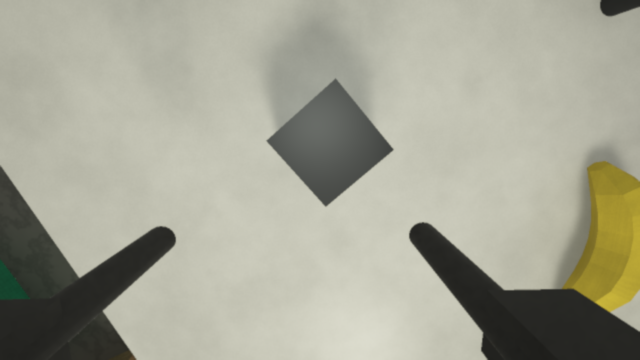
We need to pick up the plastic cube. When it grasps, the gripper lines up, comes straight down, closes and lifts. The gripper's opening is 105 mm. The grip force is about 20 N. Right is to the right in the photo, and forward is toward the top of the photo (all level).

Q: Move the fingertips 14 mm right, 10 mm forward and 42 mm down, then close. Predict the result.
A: A finger catches its edge, and pushes it aside.

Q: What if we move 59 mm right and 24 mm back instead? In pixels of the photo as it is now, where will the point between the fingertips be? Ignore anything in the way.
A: (419, 282)
